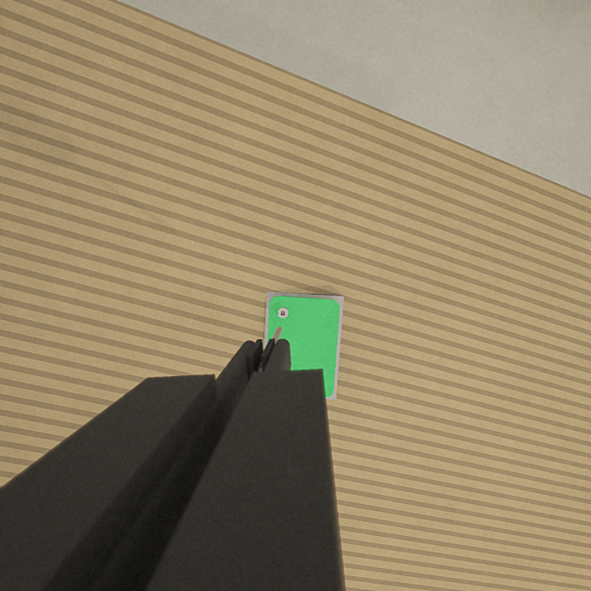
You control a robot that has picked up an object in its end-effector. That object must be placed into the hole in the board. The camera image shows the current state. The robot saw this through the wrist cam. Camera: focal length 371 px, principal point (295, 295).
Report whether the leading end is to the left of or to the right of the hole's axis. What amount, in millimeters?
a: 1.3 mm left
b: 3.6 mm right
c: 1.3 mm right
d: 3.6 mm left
b
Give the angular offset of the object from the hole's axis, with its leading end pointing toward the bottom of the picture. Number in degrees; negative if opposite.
0
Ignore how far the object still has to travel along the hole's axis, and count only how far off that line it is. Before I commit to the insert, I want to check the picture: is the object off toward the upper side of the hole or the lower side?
It's off toward the upper side in the picture.
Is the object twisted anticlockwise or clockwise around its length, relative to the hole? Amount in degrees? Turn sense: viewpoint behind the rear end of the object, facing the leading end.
Hard to tell from this view: somewhere between 6° clockwise and 48° anticlockwise. I'd look again from closer, or from another side.
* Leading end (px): (279, 328)
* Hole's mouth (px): (282, 313)
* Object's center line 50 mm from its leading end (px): (268, 354)
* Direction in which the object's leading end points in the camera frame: [0.04, -0.11, 0.99]
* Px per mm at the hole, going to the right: 1.4
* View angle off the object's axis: 12°
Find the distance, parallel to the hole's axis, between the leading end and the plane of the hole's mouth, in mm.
Unclear when looking along the axis: roughly 54 to 82 mm. A side view would help.
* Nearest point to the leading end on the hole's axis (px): (272, 333)
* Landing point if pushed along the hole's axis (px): (287, 309)
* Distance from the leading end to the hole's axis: 4.4 mm
